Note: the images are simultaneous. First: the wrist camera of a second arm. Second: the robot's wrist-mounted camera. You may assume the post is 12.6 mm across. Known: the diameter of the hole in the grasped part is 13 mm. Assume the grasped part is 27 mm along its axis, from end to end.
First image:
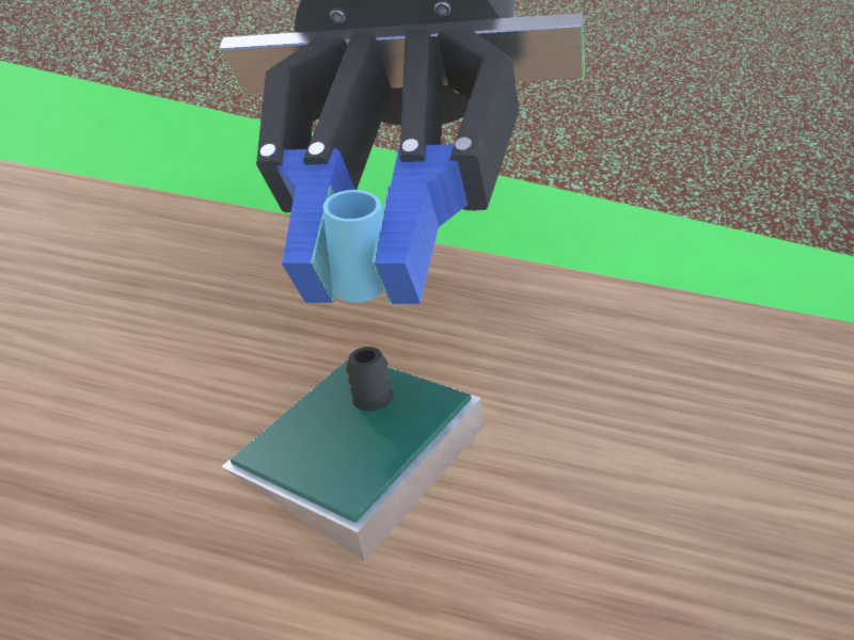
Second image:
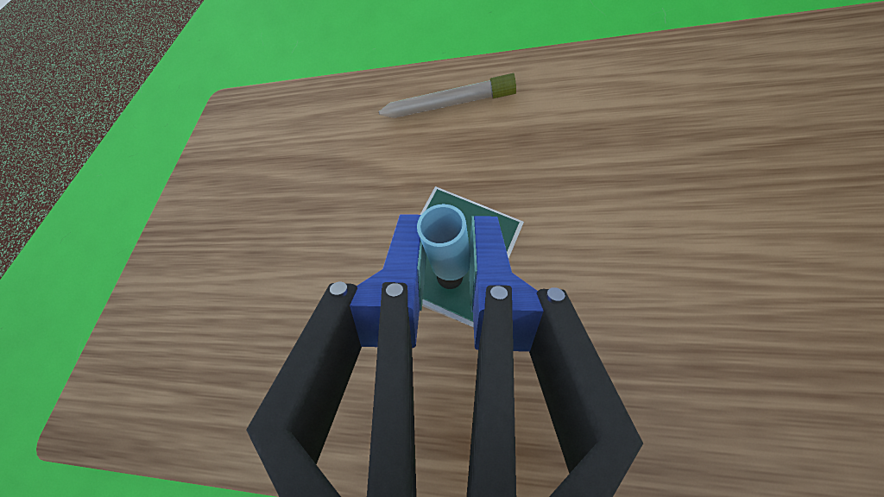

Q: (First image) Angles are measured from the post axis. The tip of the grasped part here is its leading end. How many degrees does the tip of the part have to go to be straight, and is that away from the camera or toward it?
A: 8.4°, toward the camera

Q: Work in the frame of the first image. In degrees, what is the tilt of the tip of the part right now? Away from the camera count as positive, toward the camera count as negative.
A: +8.4°

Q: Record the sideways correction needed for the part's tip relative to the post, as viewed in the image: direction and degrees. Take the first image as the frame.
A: Right, 4.8°

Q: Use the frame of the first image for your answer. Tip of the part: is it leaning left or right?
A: Left.

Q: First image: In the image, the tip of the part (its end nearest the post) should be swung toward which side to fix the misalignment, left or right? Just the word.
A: right

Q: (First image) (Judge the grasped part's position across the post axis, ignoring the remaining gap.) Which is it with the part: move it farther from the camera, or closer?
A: Move it closer to the camera, 5 mm.

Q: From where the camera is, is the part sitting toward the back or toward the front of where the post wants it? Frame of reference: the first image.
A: back

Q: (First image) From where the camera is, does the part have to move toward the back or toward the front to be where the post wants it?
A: front

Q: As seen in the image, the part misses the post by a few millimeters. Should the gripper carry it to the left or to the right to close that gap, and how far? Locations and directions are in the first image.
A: To the left, 2 mm

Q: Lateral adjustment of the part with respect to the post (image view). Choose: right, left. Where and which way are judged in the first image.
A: Left

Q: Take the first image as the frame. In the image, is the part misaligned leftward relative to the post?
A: No
